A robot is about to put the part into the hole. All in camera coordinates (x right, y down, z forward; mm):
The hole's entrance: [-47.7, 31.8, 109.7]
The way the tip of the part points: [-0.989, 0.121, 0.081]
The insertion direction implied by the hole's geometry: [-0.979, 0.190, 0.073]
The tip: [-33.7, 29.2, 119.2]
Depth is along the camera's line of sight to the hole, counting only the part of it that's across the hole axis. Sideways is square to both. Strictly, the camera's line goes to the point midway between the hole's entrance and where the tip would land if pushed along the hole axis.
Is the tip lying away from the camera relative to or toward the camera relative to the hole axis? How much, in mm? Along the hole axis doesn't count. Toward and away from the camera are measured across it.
10.4 mm away
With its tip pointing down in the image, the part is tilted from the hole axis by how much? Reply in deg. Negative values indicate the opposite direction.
-4
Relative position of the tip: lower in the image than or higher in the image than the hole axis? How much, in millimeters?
2.0 mm higher
